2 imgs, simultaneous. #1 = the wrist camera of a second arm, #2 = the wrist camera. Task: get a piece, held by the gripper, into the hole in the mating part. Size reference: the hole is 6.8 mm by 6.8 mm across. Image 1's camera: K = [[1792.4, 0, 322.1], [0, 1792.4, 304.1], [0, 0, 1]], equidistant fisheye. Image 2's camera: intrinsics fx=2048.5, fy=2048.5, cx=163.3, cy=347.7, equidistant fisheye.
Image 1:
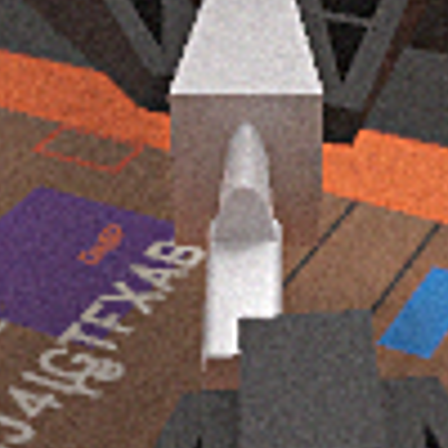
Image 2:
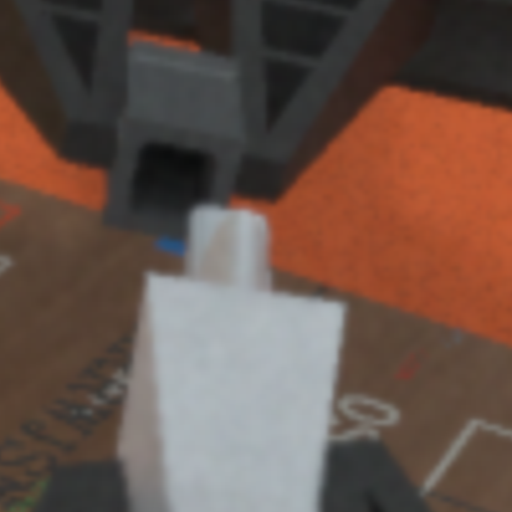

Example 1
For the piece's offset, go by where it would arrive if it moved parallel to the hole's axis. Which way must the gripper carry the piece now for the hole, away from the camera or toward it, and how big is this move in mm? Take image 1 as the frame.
Toward the camera, 4 mm.
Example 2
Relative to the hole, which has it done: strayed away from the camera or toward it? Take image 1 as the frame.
away
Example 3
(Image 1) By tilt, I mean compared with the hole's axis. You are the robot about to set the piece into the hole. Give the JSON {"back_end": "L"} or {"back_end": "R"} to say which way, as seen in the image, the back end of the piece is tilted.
{"back_end": "R"}
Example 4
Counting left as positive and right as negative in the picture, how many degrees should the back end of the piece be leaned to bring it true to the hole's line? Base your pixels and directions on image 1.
1.5°
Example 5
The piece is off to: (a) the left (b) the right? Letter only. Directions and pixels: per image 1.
a
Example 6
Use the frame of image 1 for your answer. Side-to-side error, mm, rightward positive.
-5 mm
